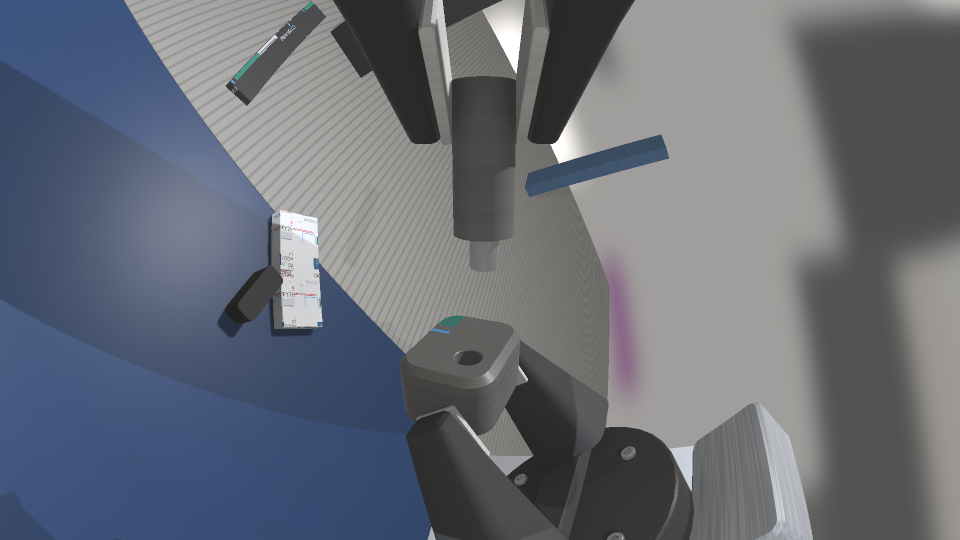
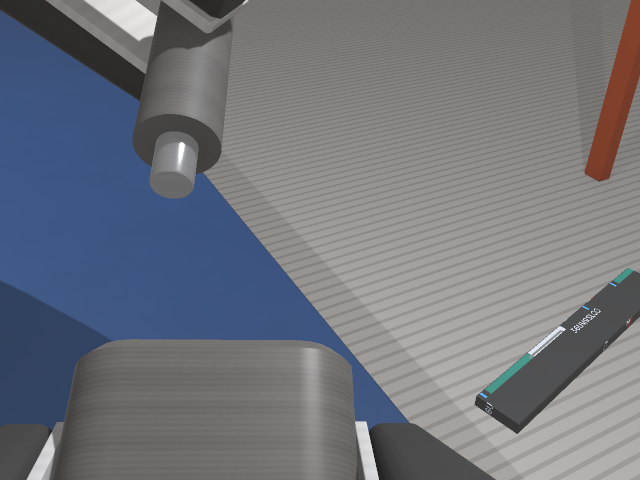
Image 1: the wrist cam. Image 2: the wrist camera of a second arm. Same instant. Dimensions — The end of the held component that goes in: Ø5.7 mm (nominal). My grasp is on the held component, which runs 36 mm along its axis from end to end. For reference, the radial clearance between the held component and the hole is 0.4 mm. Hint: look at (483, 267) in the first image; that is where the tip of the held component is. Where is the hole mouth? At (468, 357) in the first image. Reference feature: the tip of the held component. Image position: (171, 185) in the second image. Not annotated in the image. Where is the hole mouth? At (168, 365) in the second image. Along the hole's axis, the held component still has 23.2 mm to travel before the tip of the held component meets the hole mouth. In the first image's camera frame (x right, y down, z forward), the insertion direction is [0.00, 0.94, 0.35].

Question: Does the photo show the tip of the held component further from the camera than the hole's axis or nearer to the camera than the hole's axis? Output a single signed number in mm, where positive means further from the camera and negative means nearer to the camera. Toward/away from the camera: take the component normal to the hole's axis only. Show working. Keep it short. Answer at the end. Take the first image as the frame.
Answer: The first image: leading end at (483, 267), hole at (468, 357)
The second image: leading end at (171, 185), hole at (168, 365)
Let g be the gap along the axis, d the offset away from the first image's camera, and s the offset to the right in the first image
s ≈ 3.6 mm
In the first image it looks 17.8 mm out along the axis: 0.84 g + 0.54 d - 0.01 s = 17.8
In the second image it looks -2.1 mm across the axis (right is positive): 0.97 d + 0.23 s = -2.1
Solving: g = 23.2 mm, d = -3.0 mm
Answer: -3.0

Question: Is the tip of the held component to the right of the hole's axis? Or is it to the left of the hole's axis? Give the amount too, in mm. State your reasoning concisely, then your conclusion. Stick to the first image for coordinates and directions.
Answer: Leading end at (483, 267), hole at (468, 357)
Gap along the axis ≈ 23.2 mm
Pushed straight in, it lands at (484, 364)
Its miss has a component of 15.8 px to the right
Scale that way ≈ 4.37 px/mm
Offset = 15.8 / 4.37 = 3.6 mm
Answer: Right, 3.6 mm

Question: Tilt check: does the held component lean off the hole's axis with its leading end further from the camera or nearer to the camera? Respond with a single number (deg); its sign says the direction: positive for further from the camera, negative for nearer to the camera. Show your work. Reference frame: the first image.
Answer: If it were straight, the held component would be seen about 70° from end-on
It's seen about 71° from end-on
Its rear end leans 71 - 70 = 1° further from the camera, so its leading end points nearer to the camera
Answer: -1

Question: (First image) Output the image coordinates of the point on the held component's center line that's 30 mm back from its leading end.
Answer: (483, 114)

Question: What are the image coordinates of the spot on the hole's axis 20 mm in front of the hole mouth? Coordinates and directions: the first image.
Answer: (466, 277)

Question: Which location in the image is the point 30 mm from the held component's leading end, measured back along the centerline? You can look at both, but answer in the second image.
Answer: (193, 38)

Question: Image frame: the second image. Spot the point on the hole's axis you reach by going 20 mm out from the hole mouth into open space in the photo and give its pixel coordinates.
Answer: (183, 226)

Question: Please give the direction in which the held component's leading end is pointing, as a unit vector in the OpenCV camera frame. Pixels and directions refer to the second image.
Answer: [0.02, 0.81, -0.59]

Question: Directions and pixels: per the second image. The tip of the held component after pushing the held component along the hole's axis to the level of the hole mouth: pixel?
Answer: (150, 347)

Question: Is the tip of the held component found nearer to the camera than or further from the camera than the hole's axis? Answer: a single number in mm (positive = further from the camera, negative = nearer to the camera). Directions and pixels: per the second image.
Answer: -4.2

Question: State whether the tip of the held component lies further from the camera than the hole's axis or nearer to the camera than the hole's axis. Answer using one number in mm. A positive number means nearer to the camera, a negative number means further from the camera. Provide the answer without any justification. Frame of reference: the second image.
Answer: 4.2
